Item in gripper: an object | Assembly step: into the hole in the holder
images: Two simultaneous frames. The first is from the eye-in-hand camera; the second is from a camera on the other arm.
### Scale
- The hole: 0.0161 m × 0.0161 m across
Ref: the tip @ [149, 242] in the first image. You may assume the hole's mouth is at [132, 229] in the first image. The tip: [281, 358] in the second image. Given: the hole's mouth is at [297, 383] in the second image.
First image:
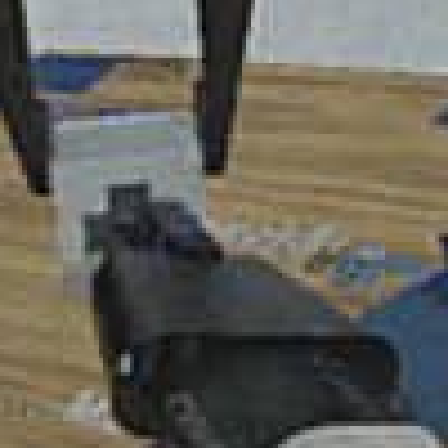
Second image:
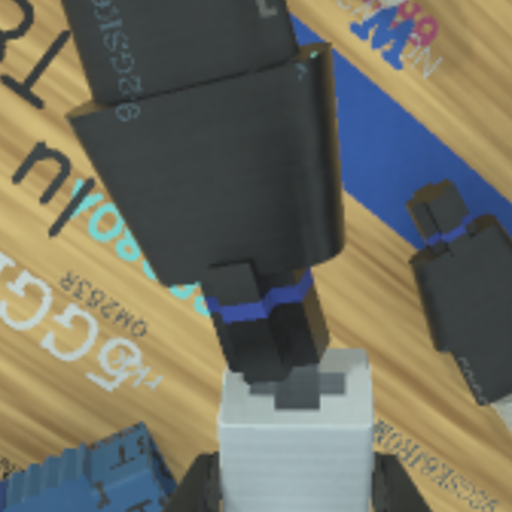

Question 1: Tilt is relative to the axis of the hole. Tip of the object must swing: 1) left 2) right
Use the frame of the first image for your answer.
2
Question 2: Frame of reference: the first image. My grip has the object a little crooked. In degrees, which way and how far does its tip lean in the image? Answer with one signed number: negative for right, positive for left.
15°
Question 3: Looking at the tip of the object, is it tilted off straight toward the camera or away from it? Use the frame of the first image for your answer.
Toward
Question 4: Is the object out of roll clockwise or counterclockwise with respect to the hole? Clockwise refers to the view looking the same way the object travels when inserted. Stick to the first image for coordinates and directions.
clockwise
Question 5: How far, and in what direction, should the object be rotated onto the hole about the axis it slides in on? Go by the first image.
15 degrees counterclockwise
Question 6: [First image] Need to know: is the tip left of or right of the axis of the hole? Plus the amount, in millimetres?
right, 2.6 mm
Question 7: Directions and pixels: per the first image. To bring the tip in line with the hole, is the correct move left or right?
left
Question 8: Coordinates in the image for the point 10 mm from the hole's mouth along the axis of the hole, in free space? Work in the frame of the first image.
[134, 253]
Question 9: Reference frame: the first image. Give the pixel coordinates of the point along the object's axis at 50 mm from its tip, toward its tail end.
[266, 393]
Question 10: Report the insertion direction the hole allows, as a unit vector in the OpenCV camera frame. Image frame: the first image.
[-0.21, -0.44, 0.87]
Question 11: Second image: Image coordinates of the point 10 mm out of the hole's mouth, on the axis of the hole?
[297, 331]
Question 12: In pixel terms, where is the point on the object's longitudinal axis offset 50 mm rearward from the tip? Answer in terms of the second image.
[188, 66]
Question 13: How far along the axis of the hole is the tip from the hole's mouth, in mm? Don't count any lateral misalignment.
4.4 mm
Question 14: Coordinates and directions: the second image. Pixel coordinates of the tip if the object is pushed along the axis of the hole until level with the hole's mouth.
[281, 381]
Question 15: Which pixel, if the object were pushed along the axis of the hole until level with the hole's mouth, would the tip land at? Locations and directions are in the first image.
[148, 232]
